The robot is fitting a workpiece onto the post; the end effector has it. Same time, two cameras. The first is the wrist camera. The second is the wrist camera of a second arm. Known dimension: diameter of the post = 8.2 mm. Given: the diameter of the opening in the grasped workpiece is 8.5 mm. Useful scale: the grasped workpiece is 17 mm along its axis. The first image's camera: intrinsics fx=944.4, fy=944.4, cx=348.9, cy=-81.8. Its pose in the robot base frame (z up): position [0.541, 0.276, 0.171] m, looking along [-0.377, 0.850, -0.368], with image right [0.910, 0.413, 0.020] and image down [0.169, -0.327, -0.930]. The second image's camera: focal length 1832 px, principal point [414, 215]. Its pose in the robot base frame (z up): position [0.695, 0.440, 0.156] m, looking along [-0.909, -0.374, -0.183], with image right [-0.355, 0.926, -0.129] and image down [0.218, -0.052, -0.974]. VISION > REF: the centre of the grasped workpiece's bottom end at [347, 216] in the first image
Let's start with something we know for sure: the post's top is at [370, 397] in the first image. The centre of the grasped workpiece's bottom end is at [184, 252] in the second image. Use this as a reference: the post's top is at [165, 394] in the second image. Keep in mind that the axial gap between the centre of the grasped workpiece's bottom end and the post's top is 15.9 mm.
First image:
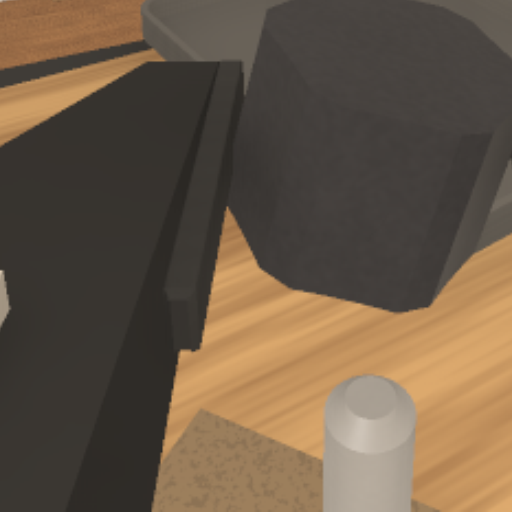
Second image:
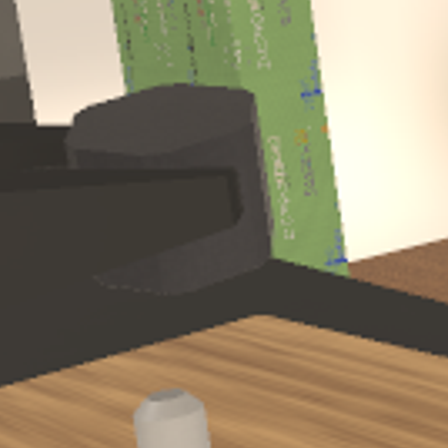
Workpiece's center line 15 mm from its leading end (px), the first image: [394, 68]
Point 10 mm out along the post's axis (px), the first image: [374, 308]
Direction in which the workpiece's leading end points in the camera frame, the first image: [-0.25, 0.90, 0.35]
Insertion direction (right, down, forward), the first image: [-0.02, 0.93, 0.37]
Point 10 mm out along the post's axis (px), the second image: [152, 311]
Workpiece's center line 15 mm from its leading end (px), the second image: [163, 131]
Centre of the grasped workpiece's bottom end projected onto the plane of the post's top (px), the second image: [205, 384]
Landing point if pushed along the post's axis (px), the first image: [344, 356]
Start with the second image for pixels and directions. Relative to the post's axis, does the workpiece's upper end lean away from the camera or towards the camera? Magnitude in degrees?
Towards, 13 deg
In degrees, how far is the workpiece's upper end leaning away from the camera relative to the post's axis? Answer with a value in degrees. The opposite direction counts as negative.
-13
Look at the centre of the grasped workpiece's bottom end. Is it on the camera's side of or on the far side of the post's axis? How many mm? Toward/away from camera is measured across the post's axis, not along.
Far side, 2 mm
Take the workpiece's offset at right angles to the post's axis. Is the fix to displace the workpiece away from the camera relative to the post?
No
